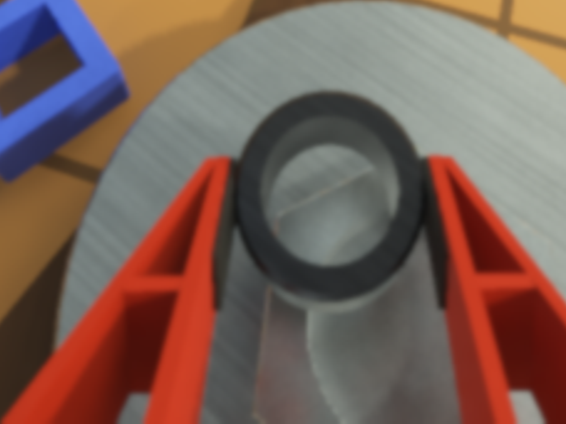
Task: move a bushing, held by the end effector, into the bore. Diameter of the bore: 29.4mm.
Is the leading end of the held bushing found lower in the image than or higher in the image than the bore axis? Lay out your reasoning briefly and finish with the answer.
Leading end at (329, 209), bore at (411, 322)
Gap along the axis ≈ 9.6 mm
Pushed straight in, it lands at (329, 222)
Its miss has a component of 100.5 px toward the top of the picture
Scale that way ≈ 7.92 px/mm
Offset = 100.5 / 7.92 = 12.7 mm
Answer: higher

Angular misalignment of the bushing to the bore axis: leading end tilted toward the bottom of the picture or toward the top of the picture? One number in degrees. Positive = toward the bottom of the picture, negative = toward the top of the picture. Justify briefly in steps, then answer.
Leading end at (329, 209)
10 mm back along its center line: (329, 194)
If it were straight, that would be at (329, 194)
The difference has a component of 0.0 px toward the bottom of the picture
At about 8.37 px/mm, that's 0.0 / 8.37 = 0.0 mm
Its rear end leans asin(0.0 / 10) = 0° that way
Answer: 0

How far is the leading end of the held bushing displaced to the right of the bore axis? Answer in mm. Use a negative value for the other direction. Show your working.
Leading end at (329, 209), bore at (411, 322)
Gap along the axis ≈ 9.6 mm
Pushed straight in, it lands at (329, 222)
Its miss has a component of 79.0 px left
Scale that way ≈ 6.81 px/mm
Offset = 79.0 / 6.81 = 11.6 mm
Answer: -11.6
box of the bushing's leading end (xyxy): [242, 120, 415, 313]
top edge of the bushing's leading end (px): (329, 120)
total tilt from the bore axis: 0 deg
